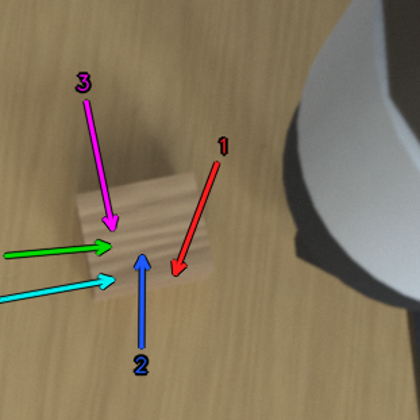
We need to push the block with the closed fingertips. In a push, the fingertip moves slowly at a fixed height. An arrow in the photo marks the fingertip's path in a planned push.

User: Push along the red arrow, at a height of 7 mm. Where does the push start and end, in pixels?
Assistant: From [217, 163] to [175, 273]

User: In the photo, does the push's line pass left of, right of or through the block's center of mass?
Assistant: Right of it

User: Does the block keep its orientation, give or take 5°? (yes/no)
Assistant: no
